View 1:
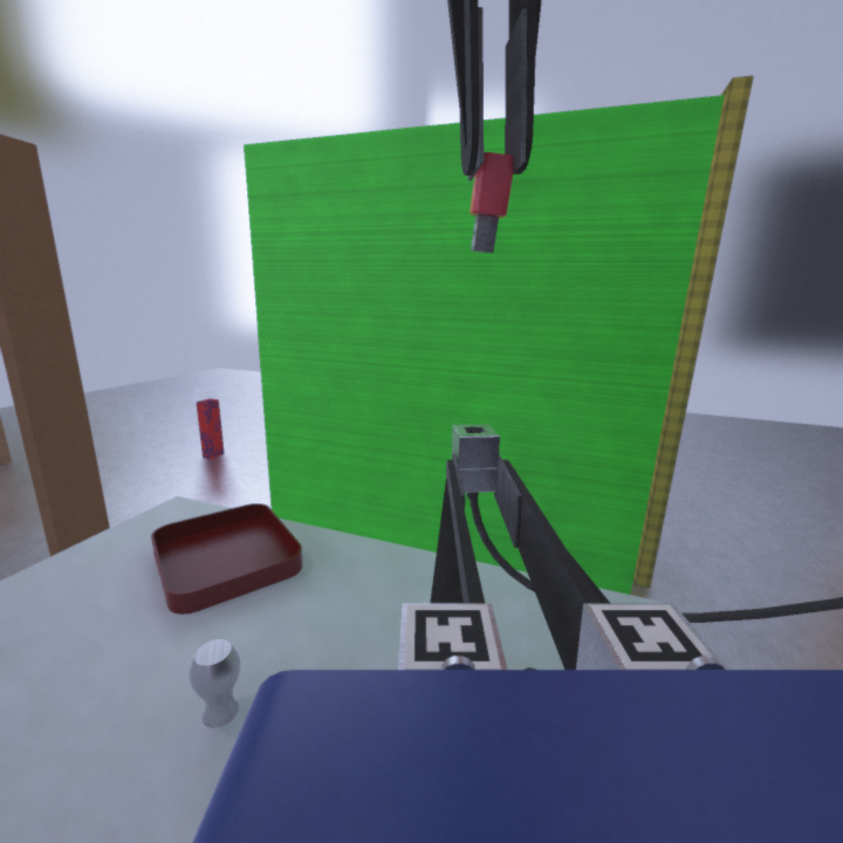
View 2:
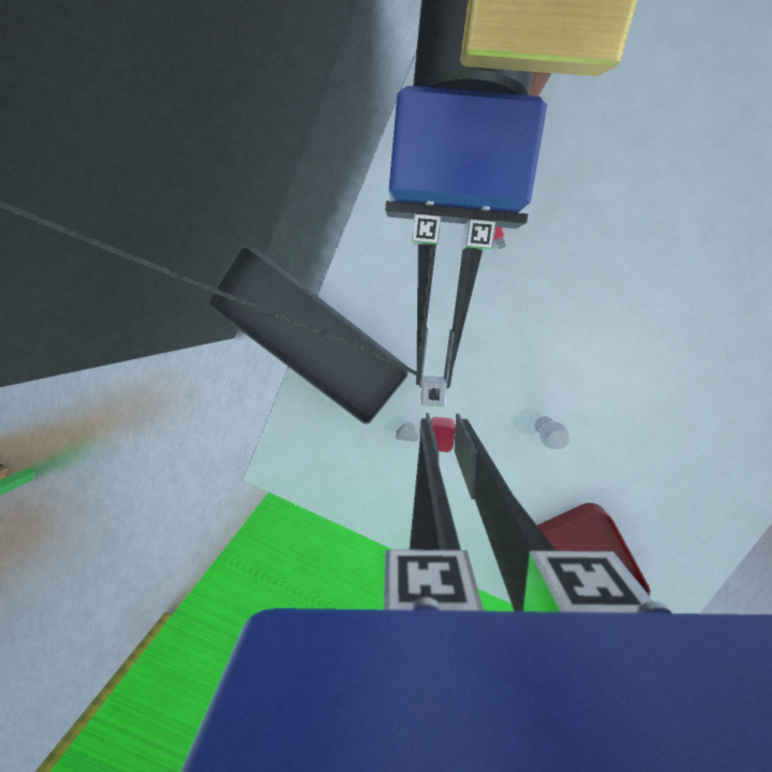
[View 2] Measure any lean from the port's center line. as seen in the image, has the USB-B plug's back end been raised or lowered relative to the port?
it's been raised.

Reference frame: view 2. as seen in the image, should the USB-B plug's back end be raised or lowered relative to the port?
it should be lowered.

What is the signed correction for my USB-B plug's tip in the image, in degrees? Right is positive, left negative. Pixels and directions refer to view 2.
-5°

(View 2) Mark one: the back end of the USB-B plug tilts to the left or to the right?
left
